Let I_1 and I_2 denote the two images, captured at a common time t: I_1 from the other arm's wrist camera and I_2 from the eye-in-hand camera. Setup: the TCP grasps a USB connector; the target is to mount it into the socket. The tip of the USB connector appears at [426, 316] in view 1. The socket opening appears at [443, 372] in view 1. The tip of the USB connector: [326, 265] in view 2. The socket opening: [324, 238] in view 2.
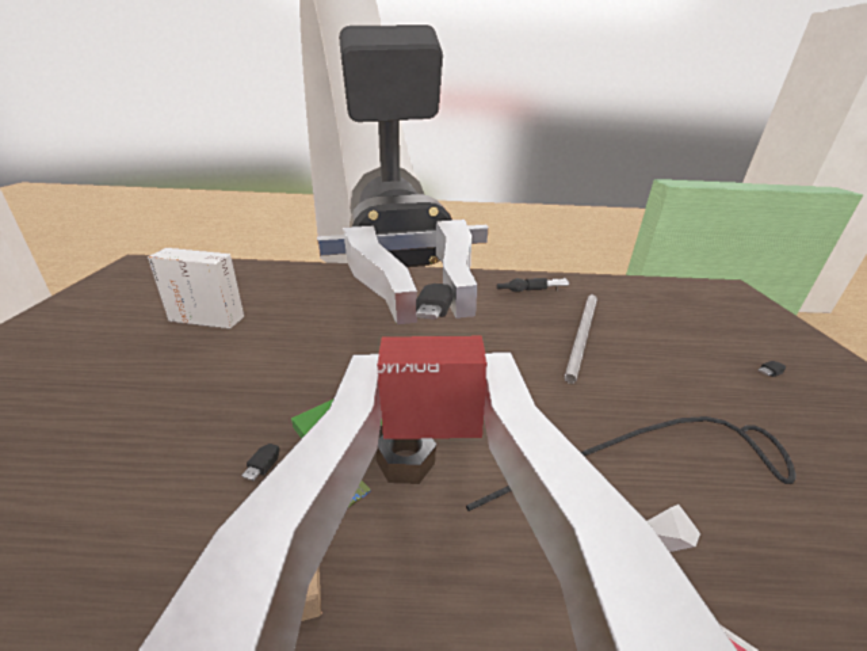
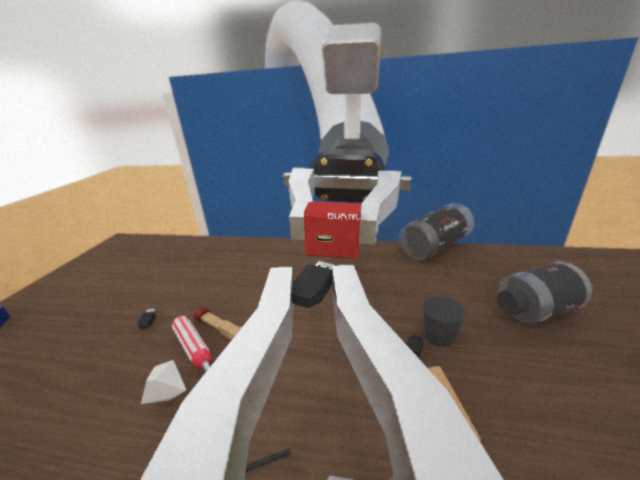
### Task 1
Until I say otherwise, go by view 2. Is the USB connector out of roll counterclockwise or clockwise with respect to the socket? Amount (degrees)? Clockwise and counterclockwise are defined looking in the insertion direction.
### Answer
0°
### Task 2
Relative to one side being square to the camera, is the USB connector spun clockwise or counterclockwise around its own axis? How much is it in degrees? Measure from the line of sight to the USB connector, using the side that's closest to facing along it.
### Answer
Counterclockwise, 29°
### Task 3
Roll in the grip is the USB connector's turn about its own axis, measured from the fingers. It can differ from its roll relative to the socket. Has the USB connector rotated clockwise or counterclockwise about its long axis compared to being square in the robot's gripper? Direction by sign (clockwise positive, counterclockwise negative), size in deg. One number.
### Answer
0
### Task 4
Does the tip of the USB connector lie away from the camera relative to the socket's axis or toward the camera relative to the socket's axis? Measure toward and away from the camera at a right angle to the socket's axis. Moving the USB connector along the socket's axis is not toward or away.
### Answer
Toward
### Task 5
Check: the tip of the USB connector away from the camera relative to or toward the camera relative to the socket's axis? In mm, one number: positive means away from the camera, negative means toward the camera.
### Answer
-4.8
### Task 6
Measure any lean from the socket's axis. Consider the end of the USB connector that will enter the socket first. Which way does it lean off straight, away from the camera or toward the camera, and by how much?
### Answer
Toward the camera, 4°
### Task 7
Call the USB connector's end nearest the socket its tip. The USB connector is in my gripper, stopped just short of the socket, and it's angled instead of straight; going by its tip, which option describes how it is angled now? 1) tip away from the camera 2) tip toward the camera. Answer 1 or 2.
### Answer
2
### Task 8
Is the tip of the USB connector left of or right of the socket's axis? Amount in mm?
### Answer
Right, 4.3 mm
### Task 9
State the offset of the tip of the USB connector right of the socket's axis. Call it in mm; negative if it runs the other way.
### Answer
+4.3
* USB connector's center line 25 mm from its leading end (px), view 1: [440, 289]
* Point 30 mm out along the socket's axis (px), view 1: [440, 325]
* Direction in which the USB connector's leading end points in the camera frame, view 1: [-0.23, 0.48, -0.84]
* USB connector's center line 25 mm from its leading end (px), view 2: [301, 299]
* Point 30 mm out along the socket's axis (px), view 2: [314, 269]
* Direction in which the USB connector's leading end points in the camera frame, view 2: [0.39, -0.46, 0.80]
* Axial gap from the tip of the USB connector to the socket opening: 30.8 mm
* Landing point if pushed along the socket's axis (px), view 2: [334, 232]
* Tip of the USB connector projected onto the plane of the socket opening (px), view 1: [426, 362]
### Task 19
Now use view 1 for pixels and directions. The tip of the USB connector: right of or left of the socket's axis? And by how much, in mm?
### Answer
Left, 5.3 mm
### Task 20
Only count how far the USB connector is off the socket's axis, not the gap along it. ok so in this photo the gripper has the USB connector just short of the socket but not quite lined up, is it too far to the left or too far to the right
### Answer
too far to the left
